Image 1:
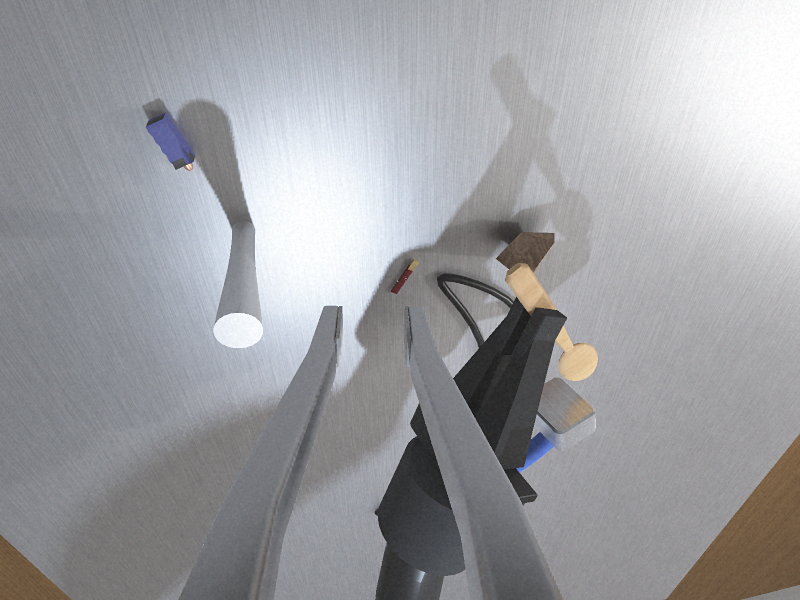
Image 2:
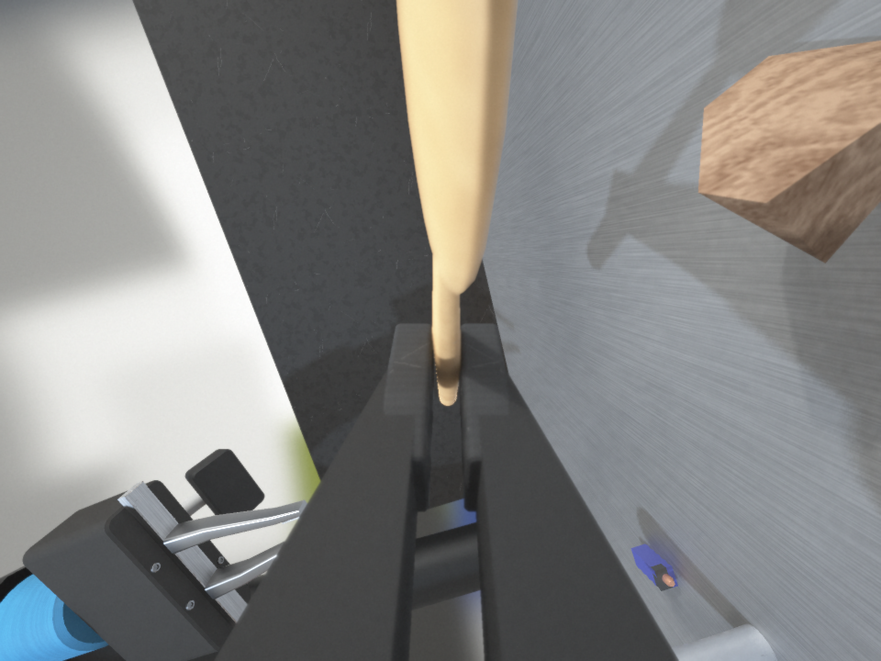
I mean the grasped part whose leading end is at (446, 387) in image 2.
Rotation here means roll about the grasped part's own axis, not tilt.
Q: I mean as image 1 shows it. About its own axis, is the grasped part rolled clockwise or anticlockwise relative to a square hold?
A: Clockwise
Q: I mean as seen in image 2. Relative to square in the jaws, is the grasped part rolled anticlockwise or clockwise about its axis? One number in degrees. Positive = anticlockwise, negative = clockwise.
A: +7
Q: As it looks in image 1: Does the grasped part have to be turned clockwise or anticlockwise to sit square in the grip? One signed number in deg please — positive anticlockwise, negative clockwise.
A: +7
